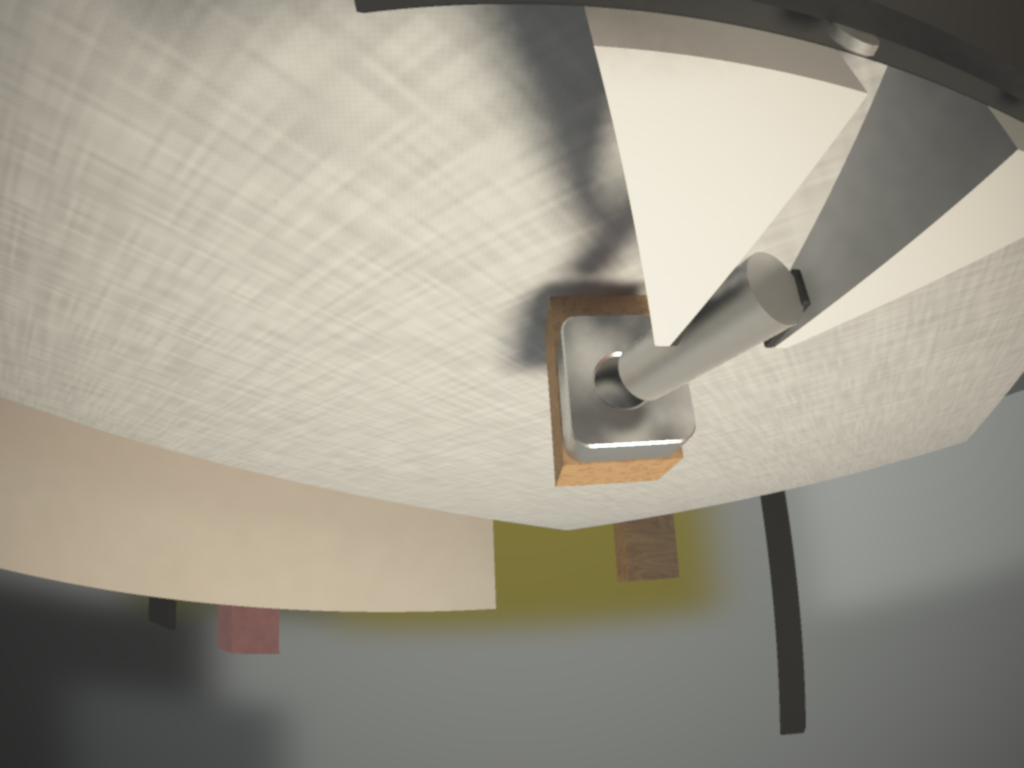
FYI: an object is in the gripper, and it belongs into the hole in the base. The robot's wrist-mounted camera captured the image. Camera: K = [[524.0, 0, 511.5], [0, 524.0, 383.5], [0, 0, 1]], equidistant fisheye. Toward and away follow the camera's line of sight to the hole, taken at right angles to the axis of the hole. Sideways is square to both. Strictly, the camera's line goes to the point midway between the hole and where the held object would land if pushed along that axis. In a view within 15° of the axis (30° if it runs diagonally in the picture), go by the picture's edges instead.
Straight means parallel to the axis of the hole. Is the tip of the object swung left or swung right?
It's swung left.

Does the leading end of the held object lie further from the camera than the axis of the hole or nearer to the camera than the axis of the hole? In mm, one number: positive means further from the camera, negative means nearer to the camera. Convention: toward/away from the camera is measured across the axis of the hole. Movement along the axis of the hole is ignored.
-2.1

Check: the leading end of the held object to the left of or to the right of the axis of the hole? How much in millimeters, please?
Right, 4.0 mm

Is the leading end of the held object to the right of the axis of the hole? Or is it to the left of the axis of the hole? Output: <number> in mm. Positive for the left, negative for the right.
-4.0

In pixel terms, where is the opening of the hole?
[623, 380]

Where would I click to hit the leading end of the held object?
[644, 371]

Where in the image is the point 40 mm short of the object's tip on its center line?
[746, 307]

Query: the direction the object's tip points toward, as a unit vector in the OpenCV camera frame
[-0.33, 0.31, 0.89]

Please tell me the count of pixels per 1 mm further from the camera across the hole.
3.1

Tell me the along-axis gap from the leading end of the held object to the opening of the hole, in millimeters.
14.7 mm

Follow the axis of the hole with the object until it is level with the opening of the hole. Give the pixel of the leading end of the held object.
[632, 392]

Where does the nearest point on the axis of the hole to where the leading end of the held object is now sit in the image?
[634, 358]
